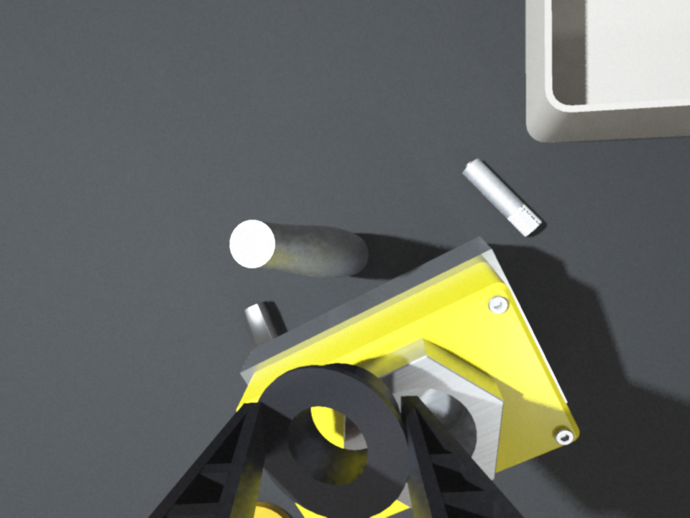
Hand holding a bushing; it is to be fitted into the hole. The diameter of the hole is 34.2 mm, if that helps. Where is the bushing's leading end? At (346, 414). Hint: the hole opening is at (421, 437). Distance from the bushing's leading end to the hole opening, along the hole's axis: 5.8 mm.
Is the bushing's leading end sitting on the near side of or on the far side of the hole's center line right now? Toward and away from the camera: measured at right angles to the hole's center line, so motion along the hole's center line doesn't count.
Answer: Near side
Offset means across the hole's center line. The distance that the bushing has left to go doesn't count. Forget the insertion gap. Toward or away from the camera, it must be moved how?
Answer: Away from the camera
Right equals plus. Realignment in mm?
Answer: 22 mm
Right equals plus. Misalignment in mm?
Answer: -22 mm
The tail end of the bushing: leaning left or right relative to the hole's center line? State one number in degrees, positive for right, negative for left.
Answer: -16
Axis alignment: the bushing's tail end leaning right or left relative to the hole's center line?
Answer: Left
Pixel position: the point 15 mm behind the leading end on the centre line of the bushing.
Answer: (328, 443)
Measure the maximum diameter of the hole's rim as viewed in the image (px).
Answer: 111 px
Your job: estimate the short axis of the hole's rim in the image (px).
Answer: 95 px
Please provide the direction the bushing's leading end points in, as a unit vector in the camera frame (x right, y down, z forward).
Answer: [0.33, -0.22, 0.92]
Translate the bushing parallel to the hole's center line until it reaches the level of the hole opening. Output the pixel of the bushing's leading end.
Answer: (347, 404)
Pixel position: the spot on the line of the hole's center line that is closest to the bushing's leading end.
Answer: (422, 449)
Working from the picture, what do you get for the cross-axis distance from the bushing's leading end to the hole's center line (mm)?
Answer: 25 mm
